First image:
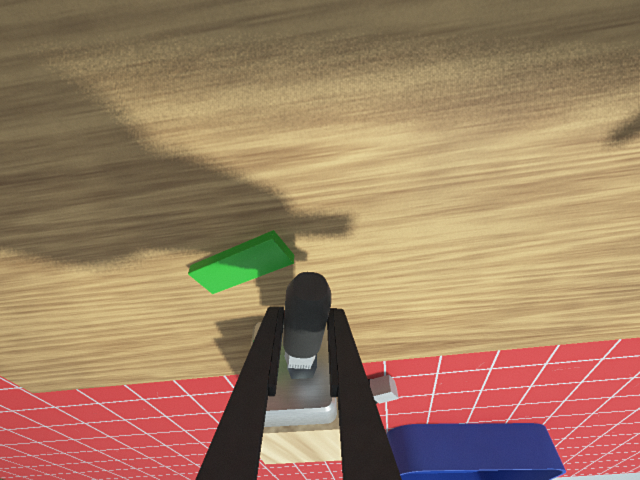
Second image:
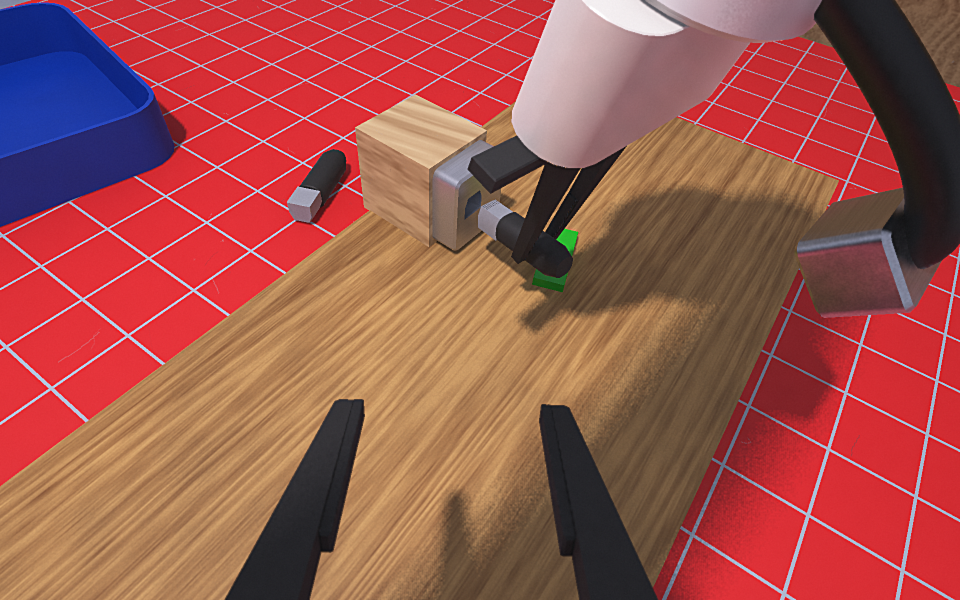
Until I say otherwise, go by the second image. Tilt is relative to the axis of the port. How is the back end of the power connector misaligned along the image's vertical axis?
Tilted down

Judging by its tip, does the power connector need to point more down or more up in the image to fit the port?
down

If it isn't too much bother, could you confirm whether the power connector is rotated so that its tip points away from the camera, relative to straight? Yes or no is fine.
Yes

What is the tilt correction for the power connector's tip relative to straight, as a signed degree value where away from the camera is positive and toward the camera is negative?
-11°

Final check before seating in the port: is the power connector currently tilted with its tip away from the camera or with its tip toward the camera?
It is tilted with its tip 11° away from the camera.
